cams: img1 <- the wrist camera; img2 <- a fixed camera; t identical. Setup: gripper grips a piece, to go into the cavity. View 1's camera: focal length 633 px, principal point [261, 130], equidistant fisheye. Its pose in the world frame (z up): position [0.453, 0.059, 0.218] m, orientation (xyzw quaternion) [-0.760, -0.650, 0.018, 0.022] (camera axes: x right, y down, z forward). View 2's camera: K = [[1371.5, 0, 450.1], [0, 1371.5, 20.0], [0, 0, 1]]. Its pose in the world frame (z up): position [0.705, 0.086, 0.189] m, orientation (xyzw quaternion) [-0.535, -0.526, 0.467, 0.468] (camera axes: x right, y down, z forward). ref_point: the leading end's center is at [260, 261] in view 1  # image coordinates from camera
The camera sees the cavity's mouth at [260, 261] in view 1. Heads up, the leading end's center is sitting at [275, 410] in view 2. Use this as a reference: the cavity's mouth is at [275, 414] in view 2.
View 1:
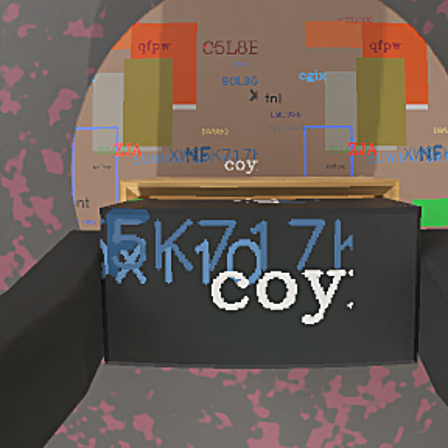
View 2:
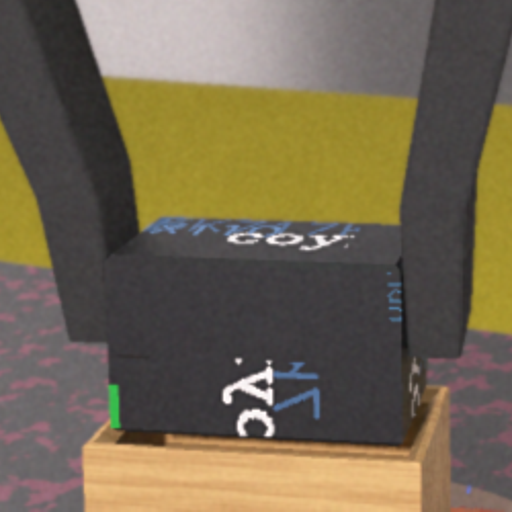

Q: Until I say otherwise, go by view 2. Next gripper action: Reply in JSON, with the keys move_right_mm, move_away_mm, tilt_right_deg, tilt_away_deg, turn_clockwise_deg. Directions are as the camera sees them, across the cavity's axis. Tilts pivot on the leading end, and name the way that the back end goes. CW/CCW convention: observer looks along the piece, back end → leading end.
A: {"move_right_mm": 0.0, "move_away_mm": 0.0, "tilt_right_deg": 0, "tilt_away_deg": 0, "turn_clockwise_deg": 0}

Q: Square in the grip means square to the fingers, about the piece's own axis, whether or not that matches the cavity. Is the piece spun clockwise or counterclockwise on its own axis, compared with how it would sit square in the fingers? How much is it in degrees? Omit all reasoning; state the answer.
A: 0 degrees
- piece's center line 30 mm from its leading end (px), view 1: [260, 290]
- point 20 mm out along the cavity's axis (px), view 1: [260, 278]
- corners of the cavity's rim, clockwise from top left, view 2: [162, 378], [429, 391], [404, 454], [108, 438]
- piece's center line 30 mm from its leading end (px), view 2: [270, 245]
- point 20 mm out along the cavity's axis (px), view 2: [272, 305]
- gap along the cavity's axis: 0.7 mm
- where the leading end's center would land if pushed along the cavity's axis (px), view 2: [275, 414]
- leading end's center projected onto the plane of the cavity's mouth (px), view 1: [260, 261]
